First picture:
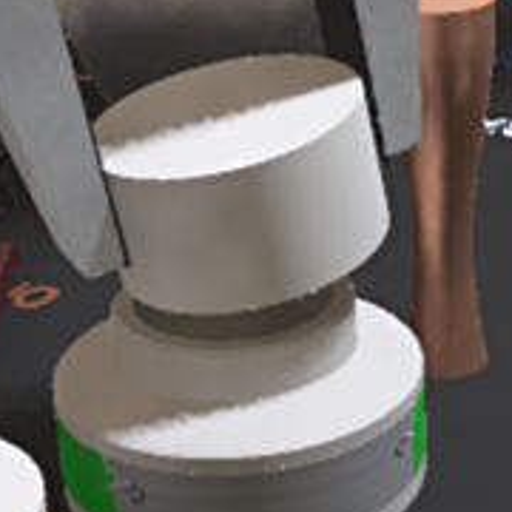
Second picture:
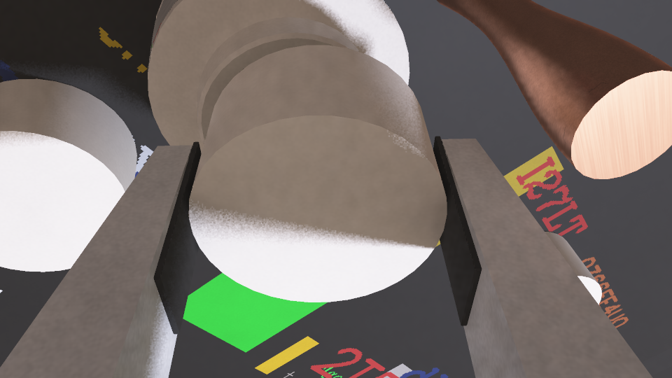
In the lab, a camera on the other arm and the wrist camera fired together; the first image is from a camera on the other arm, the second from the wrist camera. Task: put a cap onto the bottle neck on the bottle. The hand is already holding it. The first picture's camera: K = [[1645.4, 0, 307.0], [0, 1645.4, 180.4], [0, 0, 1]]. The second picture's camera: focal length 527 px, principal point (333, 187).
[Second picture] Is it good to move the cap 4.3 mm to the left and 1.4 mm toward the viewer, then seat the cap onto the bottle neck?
Not yet. Swing the cap's tail end 10° to the right, pivoting on its leading end. Then make that move, and slide it straight on.

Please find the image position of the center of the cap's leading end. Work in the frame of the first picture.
(254, 242)

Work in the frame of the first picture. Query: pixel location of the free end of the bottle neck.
(233, 295)

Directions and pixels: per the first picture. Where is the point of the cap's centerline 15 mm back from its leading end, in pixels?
(235, 166)

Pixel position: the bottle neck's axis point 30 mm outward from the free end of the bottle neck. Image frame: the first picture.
(221, 135)

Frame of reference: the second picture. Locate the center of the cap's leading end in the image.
(318, 144)

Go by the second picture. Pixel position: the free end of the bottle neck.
(292, 121)

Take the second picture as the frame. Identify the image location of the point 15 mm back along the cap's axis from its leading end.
(318, 187)

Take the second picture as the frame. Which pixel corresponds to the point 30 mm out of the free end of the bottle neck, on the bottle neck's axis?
(314, 205)

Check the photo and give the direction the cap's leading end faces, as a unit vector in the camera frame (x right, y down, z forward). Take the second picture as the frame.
[-0.03, -0.65, 0.76]

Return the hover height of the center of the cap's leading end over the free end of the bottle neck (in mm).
9.4

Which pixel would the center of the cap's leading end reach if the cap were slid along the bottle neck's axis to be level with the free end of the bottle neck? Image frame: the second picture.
(311, 121)

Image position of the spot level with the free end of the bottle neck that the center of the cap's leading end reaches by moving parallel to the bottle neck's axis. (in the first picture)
(257, 291)

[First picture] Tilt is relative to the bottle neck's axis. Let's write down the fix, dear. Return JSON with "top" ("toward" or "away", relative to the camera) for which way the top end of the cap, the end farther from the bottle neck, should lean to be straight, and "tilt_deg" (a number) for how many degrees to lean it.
{"top": "away", "tilt_deg": 4}
